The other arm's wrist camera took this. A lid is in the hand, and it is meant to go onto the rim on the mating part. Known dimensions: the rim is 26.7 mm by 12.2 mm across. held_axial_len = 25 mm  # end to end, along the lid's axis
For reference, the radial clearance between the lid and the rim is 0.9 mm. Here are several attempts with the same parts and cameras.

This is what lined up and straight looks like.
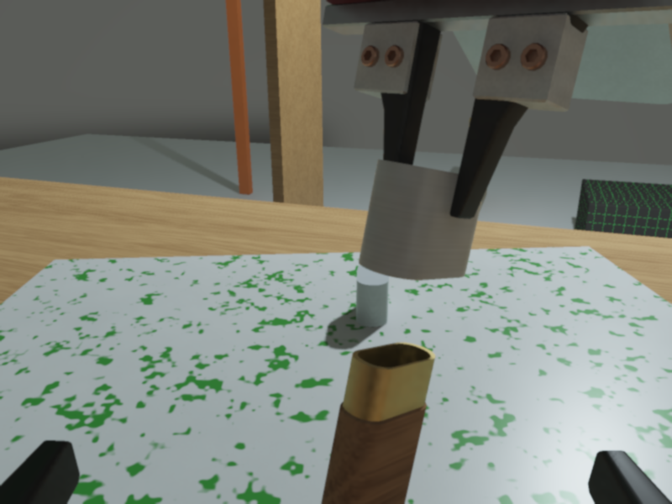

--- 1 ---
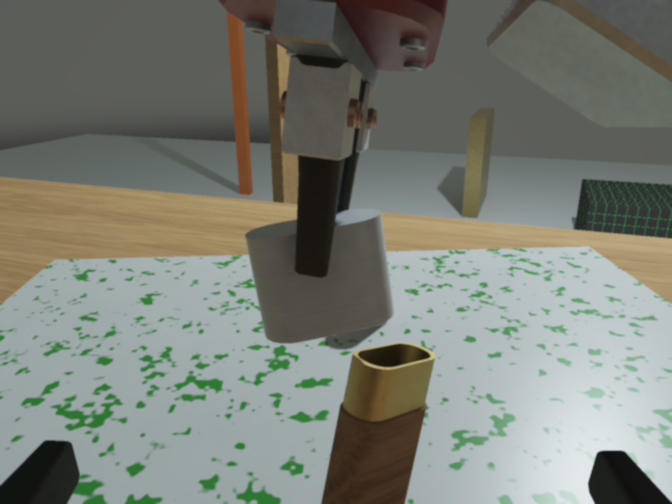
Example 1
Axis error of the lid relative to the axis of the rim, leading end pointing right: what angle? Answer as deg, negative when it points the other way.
18
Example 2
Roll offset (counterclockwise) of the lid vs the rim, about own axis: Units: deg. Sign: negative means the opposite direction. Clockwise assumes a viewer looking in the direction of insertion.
-35
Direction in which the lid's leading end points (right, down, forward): [0.15, 0.96, 0.24]
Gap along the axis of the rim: 7.2 mm

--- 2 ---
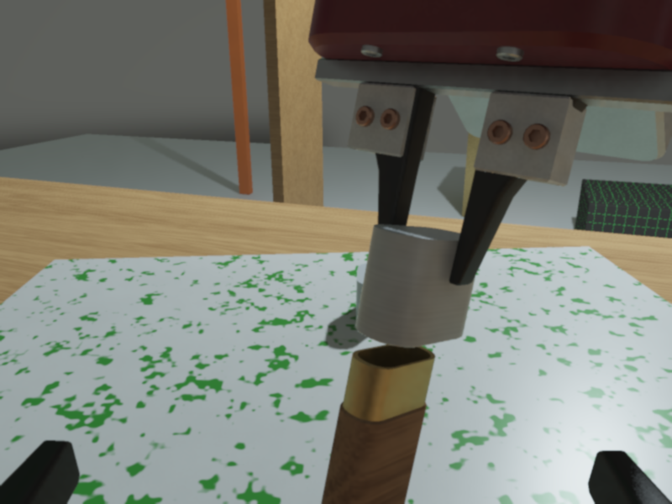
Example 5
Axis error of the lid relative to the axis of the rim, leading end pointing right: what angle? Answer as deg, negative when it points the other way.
1
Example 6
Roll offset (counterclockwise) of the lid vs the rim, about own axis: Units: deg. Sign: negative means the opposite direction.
-1
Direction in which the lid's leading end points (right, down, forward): [-0.17, 0.97, 0.17]
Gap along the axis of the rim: 7.8 mm

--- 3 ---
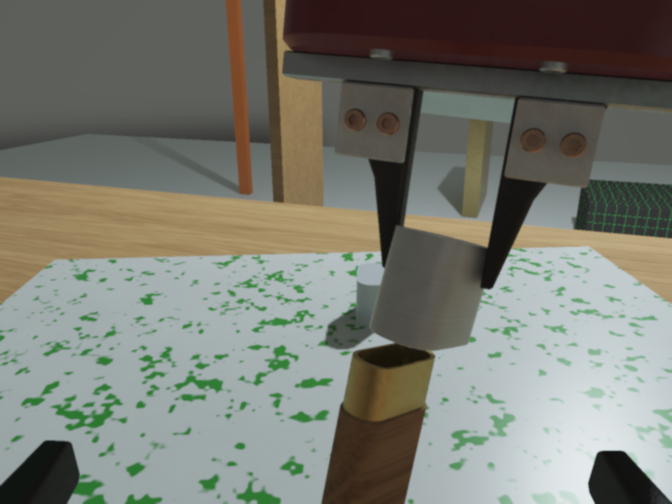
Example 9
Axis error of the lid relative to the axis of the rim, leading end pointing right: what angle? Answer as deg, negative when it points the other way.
-3
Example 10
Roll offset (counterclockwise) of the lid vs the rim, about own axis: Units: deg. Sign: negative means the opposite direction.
7
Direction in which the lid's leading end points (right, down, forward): [-0.25, 0.96, 0.10]
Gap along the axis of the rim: 7.5 mm

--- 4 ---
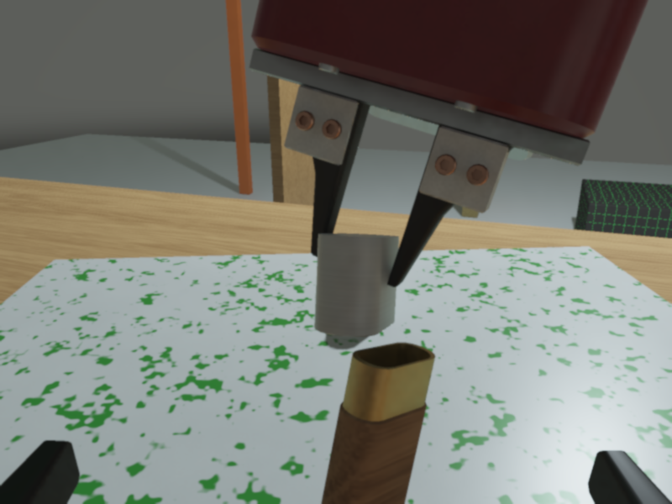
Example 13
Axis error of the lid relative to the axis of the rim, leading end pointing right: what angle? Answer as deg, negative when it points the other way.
8
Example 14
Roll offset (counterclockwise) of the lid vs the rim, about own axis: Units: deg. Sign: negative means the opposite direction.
25
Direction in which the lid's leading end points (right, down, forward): [-0.05, 1.00, 0.06]
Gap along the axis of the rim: 2.2 mm

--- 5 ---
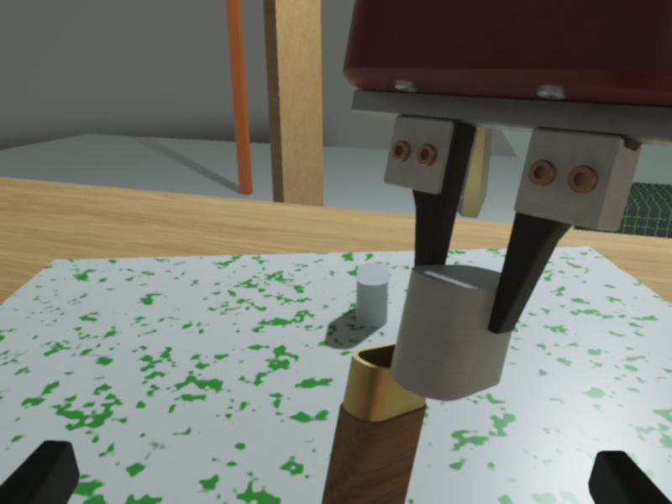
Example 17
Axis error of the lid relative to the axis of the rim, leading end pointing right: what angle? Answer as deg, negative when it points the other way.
0
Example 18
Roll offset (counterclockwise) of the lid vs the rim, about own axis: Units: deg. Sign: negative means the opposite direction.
1
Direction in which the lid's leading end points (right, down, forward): [-0.18, 0.97, 0.18]
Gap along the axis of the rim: 0.8 mm
